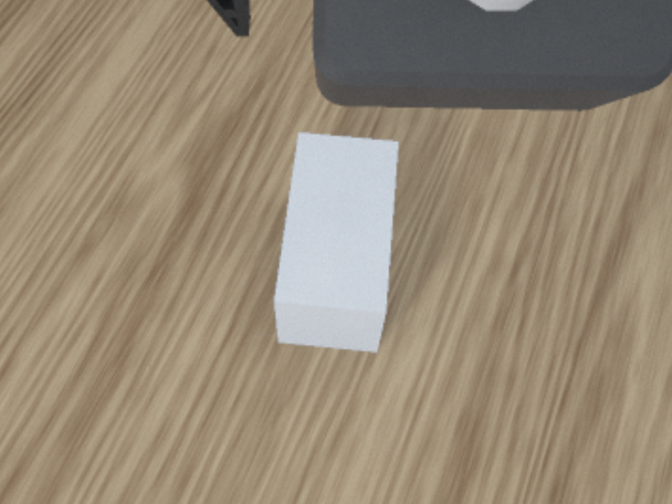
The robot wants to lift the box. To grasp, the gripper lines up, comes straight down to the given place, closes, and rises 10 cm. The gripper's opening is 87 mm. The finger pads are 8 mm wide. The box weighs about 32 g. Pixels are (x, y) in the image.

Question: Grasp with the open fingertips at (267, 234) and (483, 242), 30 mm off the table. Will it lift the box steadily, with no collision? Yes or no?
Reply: Yes
